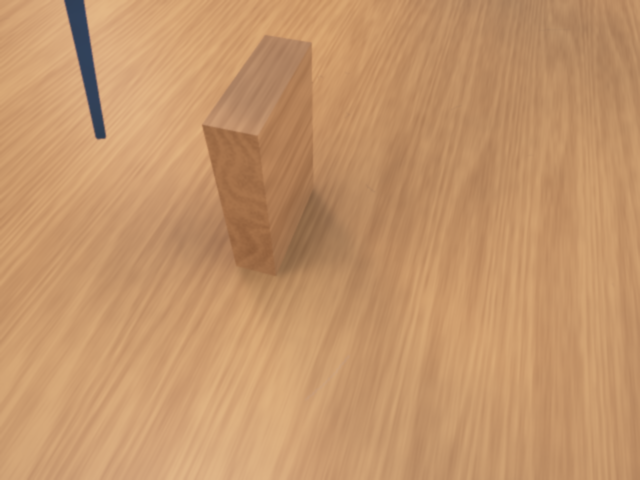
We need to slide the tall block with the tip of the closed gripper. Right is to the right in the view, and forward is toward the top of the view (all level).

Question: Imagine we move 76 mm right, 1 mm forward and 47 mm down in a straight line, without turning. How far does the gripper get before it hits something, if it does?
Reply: About 45 mm
